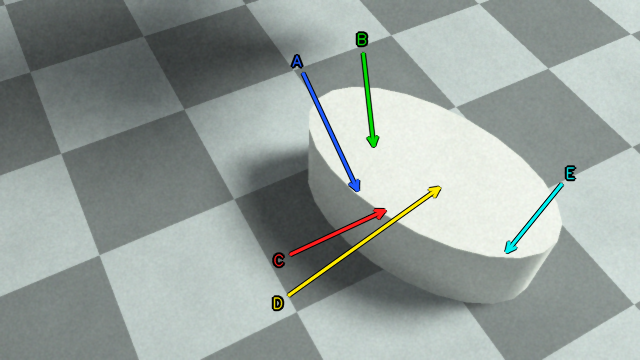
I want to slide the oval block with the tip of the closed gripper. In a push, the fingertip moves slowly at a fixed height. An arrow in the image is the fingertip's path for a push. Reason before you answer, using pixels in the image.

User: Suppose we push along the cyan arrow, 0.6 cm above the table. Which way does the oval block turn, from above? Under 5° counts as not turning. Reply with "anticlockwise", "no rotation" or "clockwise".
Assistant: Center of mass: [420, 191]
Path: [561, 184] to [507, 251]
Looking along the push, its line passes 3.4 cm left of the center of mass.
Pushing on the left turns it clockwise.
Answer: clockwise
